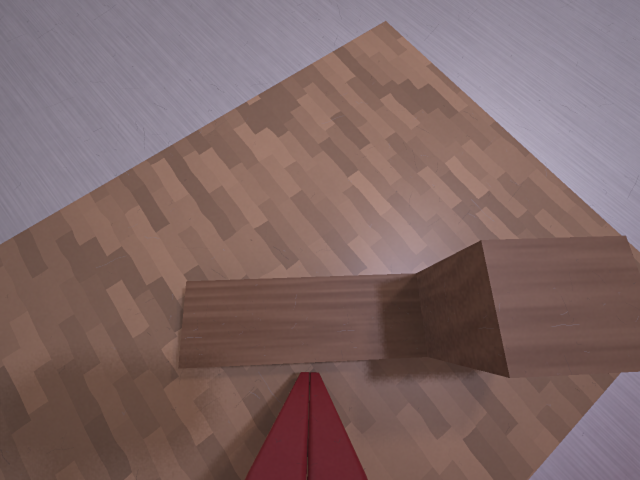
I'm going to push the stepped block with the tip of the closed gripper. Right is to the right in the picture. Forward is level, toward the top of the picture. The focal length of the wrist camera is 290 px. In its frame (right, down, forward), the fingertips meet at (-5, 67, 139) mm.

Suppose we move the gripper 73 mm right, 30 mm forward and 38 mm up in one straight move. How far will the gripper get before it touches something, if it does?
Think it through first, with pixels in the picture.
Path of the gripper's tip: (309, 379) to (497, 310)
Height above the table: 5 mm to 43 mm
After 16 mm, a finger hits the stepped block at (334, 361).
Answer: About 16 mm
